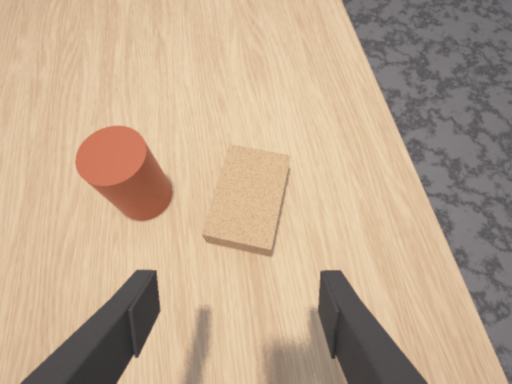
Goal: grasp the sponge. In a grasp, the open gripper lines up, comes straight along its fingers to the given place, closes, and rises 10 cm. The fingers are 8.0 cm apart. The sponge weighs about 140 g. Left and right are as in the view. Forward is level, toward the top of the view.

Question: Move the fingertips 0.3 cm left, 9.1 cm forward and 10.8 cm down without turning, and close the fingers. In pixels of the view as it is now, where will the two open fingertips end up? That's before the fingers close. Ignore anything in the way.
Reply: (202, 204) and (287, 204)

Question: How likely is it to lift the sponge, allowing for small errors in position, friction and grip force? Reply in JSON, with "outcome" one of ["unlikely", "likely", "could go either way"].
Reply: {"outcome": "likely"}

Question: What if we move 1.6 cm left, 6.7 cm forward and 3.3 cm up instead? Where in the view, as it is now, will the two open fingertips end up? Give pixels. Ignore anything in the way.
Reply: (125, 140) and (287, 140)

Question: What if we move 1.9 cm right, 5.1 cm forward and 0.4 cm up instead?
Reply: (202, 193) and (346, 193)

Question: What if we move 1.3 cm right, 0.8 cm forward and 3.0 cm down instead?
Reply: (197, 282) and (330, 282)
